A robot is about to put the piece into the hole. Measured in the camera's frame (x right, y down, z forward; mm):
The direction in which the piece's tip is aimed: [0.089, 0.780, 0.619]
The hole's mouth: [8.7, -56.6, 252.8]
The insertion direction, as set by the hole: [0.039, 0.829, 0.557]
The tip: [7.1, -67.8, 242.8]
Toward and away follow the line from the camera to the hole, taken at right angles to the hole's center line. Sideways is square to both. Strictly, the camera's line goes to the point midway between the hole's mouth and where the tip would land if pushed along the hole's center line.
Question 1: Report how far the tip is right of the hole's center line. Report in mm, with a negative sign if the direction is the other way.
-1.0
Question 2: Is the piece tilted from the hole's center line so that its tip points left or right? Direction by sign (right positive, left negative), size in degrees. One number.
3
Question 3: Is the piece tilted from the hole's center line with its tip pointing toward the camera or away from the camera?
away
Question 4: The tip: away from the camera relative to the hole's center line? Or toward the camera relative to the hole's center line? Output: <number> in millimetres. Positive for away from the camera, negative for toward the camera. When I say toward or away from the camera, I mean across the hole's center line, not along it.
-2.0
